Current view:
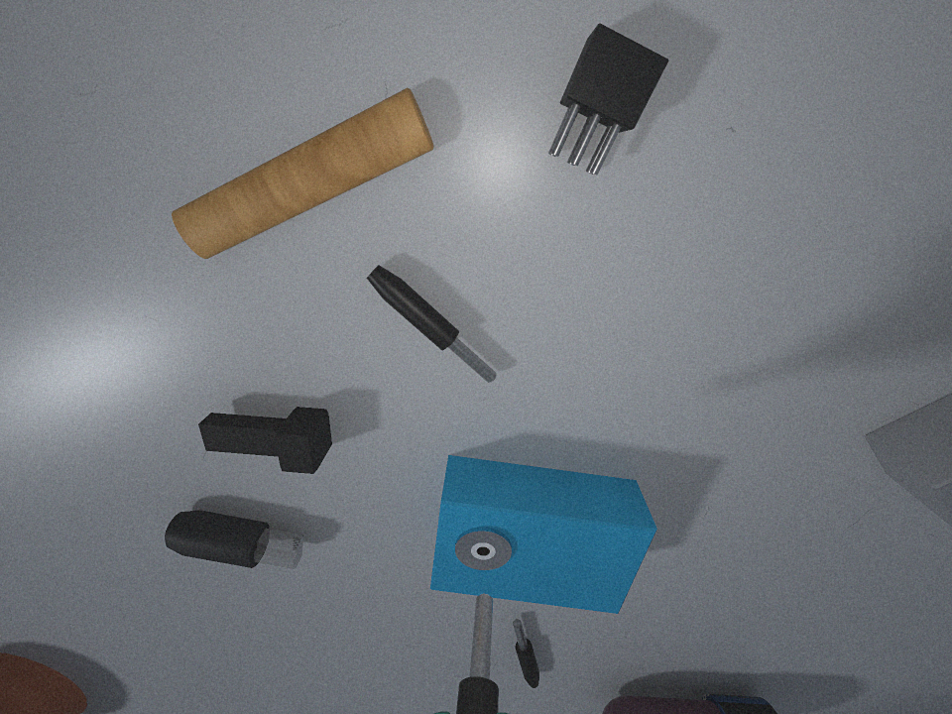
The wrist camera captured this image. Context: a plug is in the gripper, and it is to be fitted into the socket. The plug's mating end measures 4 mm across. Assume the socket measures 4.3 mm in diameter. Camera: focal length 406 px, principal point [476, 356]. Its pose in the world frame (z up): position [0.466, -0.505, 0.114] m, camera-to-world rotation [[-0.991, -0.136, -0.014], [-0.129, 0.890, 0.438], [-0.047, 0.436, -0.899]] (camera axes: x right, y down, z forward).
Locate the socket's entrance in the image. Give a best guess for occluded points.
[483, 551]

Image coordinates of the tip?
[484, 597]

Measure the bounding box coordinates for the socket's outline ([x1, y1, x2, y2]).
[476, 546, 489, 555]

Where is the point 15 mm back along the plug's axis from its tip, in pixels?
[479, 670]

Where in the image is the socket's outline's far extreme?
[483, 555]

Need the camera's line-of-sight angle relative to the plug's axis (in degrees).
57°

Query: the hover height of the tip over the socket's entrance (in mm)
29 mm

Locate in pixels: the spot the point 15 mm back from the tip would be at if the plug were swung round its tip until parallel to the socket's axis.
[482, 669]

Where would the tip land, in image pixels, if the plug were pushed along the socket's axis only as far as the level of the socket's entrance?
[487, 502]

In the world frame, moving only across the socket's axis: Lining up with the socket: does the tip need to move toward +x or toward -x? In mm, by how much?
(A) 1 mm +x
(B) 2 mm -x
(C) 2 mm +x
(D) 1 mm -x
B

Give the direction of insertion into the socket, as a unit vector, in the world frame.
[0.00, 0.00, -1.00]

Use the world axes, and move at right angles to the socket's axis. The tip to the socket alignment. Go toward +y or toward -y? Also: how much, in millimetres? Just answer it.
+y, 21 mm

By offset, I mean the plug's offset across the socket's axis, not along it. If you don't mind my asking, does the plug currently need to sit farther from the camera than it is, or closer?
farther

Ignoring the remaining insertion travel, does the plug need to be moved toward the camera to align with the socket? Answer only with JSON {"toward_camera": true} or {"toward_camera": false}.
{"toward_camera": false}

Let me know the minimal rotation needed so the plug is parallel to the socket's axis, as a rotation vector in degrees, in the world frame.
[1, -2, 0]

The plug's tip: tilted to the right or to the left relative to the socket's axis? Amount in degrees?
Right, 2°

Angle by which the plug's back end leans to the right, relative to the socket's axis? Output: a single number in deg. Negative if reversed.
-2

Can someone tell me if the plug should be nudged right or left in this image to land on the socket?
It should be nudged left.

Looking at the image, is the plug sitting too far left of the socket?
No

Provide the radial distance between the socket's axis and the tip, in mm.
21 mm
